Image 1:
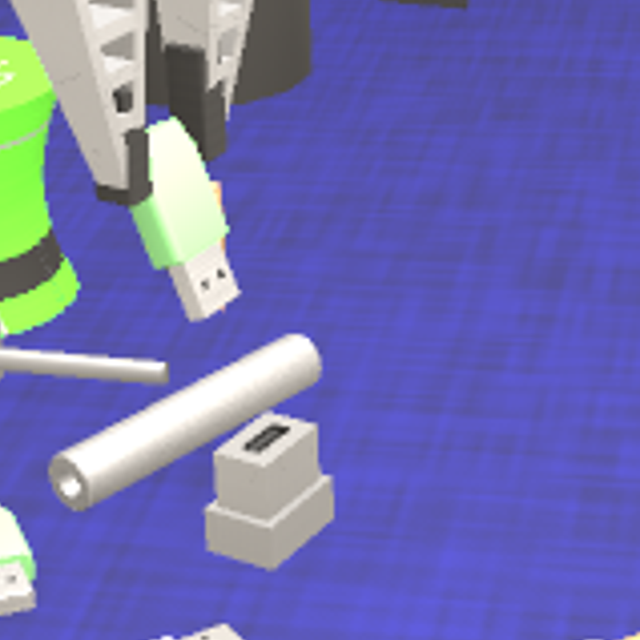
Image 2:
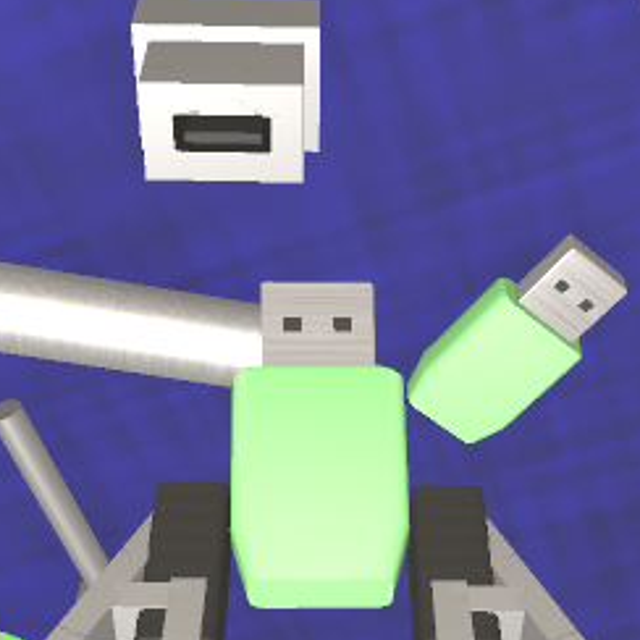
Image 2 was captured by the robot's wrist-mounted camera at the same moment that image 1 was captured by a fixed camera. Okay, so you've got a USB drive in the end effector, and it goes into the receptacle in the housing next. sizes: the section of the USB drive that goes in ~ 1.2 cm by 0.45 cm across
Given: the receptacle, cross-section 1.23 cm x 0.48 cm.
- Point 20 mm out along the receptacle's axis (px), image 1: [261, 351]
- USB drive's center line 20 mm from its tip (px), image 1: [176, 212]
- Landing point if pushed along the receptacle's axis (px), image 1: [225, 461]
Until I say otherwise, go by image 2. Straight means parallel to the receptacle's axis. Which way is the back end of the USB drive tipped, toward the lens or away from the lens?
Away from the lens
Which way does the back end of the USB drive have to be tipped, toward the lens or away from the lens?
Toward the lens
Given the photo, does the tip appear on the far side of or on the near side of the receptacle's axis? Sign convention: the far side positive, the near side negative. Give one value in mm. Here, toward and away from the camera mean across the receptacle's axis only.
+1
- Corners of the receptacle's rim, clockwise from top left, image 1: [239, 448], [272, 423], [291, 428], [259, 453]
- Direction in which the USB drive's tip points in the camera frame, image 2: [-0.02, -0.91, 0.42]
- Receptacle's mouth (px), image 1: [265, 438]
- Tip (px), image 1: [215, 307]
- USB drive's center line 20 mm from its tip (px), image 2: [319, 452]
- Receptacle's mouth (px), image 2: [222, 133]
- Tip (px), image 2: [317, 294]
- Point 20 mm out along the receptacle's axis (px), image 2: [212, 211]
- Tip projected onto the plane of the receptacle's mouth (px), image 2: [319, 150]
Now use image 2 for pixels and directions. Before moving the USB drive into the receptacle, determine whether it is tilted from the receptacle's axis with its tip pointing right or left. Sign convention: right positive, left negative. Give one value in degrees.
-3
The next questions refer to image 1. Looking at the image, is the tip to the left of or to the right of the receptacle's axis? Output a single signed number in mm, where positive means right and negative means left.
-9
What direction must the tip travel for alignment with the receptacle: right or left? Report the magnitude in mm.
Right, 9 mm
